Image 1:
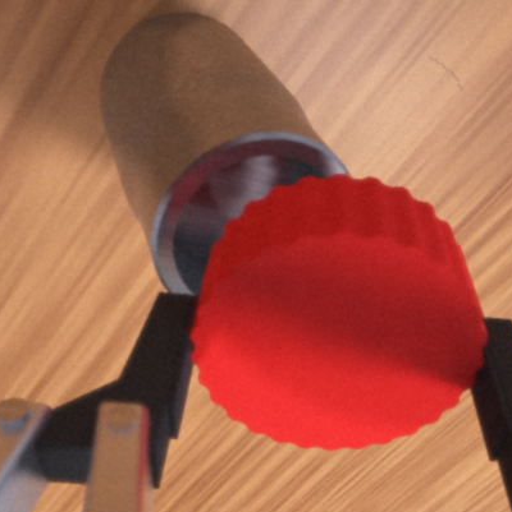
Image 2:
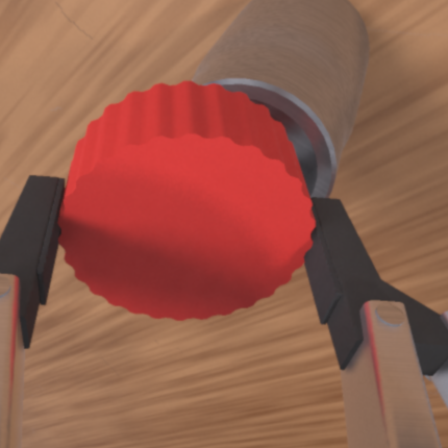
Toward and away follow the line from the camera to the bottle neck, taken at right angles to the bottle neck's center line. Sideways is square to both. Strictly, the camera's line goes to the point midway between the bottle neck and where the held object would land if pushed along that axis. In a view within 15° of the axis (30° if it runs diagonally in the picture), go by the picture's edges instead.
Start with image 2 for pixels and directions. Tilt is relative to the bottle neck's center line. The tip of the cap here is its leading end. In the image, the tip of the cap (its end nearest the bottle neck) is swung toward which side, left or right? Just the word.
left

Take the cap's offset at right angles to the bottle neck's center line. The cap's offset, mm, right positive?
-10 mm
